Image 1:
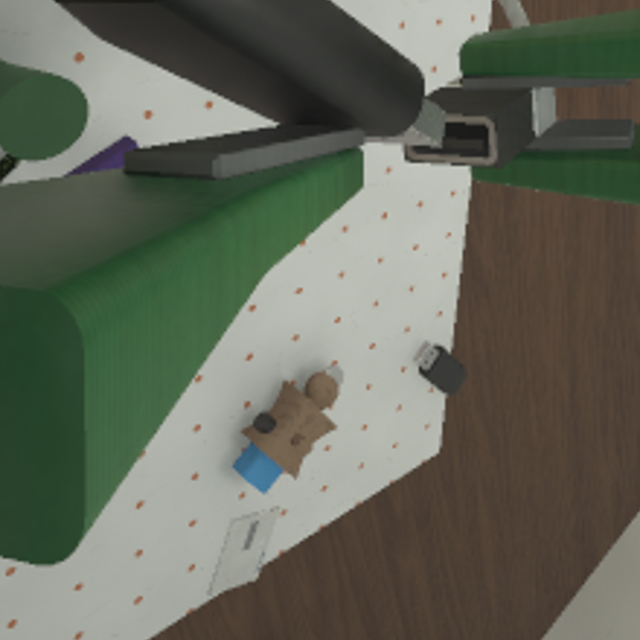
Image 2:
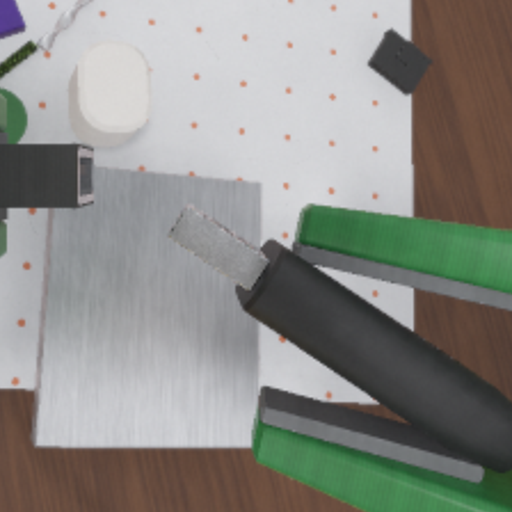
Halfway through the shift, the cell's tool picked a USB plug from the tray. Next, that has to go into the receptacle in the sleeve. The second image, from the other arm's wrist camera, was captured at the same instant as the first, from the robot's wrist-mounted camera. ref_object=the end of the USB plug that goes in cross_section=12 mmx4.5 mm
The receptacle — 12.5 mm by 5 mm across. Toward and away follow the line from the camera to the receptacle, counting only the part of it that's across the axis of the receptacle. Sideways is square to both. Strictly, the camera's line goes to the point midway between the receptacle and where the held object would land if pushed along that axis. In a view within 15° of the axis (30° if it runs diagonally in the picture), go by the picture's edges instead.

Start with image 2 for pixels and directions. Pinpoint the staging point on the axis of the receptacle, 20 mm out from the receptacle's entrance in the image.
[240, 175]

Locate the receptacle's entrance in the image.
[86, 175]

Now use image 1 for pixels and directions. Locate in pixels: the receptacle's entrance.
[449, 138]

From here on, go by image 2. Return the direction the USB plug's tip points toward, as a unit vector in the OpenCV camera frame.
[-0.83, -0.55, 0.08]

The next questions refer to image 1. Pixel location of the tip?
[402, 127]

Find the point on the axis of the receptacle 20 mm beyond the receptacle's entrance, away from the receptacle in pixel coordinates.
[373, 190]

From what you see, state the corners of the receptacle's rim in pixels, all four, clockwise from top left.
[408, 120], [487, 123], [490, 158], [412, 153]

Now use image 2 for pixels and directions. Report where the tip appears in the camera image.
[178, 217]

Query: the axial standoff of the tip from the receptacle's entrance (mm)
12.0 mm

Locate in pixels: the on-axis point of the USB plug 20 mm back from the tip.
[309, 305]

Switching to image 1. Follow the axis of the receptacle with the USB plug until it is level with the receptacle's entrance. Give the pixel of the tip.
[446, 101]

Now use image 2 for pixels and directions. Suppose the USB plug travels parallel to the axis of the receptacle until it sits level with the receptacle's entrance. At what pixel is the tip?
[86, 217]

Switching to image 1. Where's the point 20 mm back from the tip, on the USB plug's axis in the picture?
[314, 74]

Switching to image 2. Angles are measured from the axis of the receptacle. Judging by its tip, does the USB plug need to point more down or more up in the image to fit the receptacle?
down

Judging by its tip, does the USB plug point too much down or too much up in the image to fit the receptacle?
up

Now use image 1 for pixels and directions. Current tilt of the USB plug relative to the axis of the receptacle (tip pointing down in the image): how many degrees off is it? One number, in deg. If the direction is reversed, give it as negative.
28

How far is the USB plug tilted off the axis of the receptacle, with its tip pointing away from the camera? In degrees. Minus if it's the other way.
19
